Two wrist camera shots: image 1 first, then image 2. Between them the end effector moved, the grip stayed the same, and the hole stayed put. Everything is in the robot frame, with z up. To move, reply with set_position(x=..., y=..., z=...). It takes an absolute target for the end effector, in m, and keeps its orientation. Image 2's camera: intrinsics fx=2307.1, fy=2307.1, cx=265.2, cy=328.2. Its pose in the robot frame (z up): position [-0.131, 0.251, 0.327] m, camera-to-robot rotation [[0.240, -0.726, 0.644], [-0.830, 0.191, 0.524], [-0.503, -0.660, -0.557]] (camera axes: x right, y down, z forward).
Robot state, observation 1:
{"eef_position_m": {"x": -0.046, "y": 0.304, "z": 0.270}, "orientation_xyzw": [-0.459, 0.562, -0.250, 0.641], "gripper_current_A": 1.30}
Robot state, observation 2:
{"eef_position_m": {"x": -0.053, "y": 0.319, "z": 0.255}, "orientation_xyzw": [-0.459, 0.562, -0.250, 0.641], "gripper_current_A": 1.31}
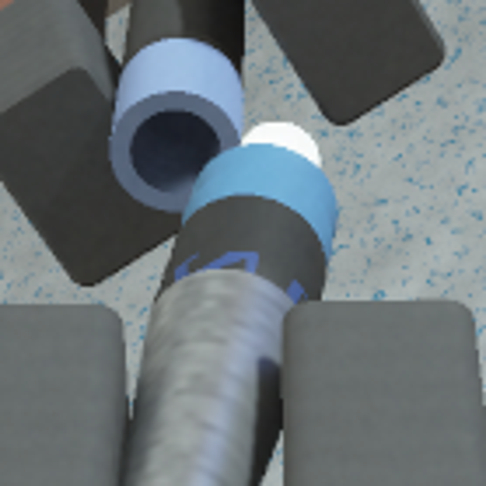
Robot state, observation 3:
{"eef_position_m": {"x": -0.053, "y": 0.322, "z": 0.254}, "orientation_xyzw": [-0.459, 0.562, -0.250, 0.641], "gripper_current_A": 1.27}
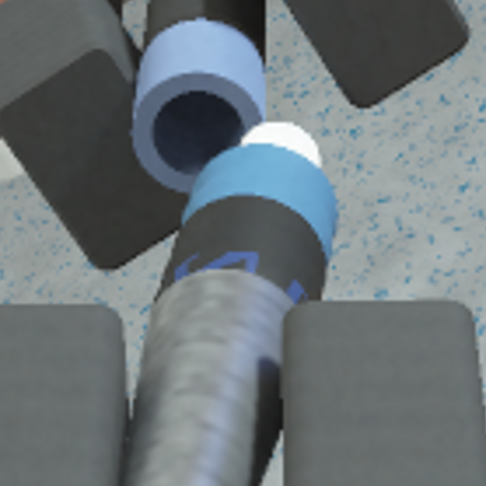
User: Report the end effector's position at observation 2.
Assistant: {"x": -0.053, "y": 0.319, "z": 0.255}
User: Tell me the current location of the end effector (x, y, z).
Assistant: {"x": -0.053, "y": 0.322, "z": 0.254}
